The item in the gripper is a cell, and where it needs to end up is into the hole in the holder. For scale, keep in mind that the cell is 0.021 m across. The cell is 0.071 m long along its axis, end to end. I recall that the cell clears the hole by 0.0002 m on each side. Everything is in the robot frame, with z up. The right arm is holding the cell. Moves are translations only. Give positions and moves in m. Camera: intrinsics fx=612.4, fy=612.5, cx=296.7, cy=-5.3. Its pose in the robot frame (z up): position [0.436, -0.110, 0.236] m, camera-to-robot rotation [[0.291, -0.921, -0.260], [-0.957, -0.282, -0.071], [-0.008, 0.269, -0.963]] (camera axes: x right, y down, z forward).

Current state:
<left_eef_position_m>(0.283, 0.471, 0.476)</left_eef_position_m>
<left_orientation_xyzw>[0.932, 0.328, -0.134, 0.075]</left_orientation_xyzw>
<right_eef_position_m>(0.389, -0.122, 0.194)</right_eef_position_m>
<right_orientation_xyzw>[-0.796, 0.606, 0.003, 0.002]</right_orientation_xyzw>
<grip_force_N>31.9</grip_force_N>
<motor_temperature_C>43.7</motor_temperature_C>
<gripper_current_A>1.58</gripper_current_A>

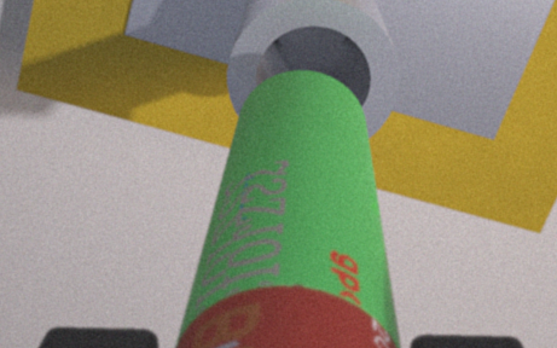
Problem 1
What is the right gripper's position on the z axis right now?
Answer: 0.194 m
